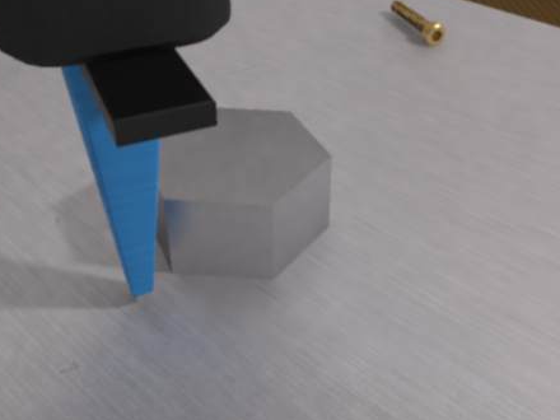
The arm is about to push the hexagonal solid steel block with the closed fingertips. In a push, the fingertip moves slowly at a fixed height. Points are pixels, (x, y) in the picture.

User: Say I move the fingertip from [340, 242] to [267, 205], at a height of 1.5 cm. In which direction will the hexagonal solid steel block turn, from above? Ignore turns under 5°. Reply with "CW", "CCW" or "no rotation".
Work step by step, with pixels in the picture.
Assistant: In the picture, it goes mostly left.
The center of mass is at [235, 187].
The push's line passes through the center of mass.
Pushing left, through the center of mass, slides it with almost no turn.
Answer: no rotation
